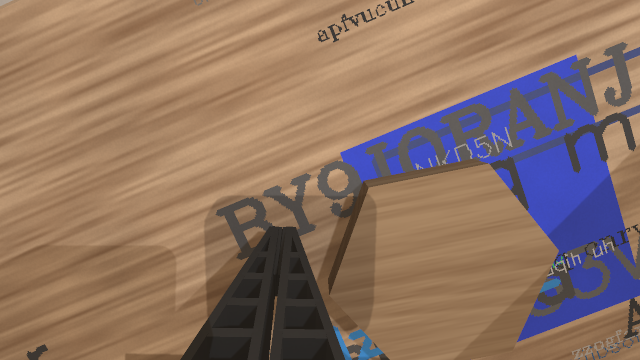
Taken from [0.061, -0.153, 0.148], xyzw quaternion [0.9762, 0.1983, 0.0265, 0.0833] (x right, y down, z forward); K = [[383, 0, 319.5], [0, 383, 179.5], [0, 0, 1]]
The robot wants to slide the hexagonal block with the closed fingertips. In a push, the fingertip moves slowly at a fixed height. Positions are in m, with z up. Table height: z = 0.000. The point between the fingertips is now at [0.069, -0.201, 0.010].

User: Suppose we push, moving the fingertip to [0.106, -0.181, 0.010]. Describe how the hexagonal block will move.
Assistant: It slides, and turns clockwise by about 10° (seen from above).

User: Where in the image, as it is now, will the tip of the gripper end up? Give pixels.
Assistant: [393, 228]

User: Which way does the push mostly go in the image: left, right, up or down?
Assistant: right

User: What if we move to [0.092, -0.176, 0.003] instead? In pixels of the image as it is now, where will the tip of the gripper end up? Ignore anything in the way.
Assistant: [363, 198]

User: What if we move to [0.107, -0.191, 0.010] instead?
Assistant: [384, 251]
